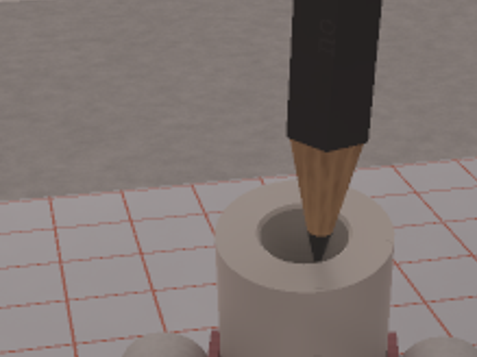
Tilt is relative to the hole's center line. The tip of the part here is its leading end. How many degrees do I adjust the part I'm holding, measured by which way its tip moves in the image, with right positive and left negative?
3°

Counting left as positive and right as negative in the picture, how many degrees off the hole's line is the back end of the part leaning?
-3°

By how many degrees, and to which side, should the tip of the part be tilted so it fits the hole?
3° to the right

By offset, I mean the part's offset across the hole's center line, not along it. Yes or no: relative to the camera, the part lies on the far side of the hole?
No

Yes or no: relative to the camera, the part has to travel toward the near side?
No

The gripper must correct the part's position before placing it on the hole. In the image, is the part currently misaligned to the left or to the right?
To the right

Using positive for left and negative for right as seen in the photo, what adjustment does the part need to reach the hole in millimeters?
+2 mm

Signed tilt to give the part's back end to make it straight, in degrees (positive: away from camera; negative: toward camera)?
-3°
